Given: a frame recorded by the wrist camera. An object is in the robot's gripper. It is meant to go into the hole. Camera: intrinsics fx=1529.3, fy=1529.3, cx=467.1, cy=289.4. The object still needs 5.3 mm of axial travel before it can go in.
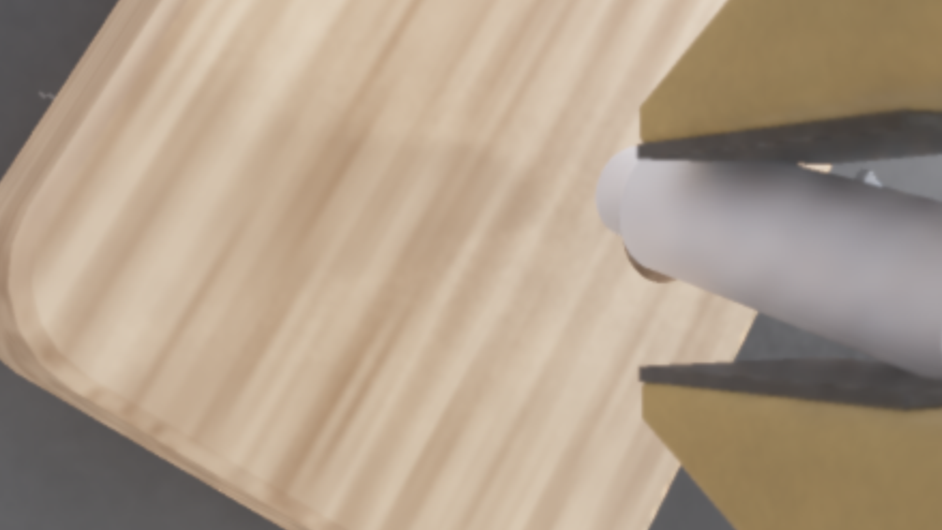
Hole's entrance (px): [662, 236]
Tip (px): [630, 190]
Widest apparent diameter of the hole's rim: 94 px
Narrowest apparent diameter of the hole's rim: 78 px
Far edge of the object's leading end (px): [665, 187]
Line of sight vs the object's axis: 41 degrees
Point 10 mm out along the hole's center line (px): [733, 233]
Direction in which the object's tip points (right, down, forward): [-0.54, -0.25, 0.80]
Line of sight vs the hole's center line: 34 degrees
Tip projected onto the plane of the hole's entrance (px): [596, 193]
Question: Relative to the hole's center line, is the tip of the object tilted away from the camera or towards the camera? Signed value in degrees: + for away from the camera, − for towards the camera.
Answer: -6
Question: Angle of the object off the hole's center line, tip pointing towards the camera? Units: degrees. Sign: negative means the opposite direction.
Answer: 6
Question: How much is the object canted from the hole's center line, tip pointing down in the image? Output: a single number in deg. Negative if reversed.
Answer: -15
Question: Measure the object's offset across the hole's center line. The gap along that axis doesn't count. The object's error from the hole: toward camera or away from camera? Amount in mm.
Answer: Toward camera, 6.5 mm.
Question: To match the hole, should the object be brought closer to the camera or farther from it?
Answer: Farther
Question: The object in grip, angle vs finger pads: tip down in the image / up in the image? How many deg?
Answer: Up, 14 degrees
